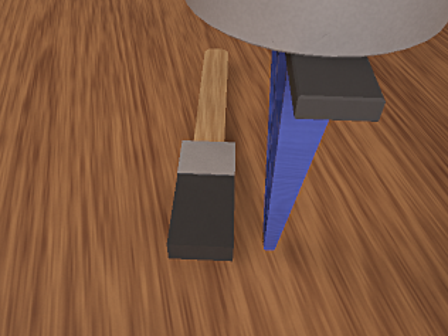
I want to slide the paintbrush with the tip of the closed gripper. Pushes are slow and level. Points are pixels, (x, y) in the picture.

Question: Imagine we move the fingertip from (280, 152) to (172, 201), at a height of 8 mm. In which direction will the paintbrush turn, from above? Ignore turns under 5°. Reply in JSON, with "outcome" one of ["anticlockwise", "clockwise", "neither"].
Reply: {"outcome": "clockwise"}
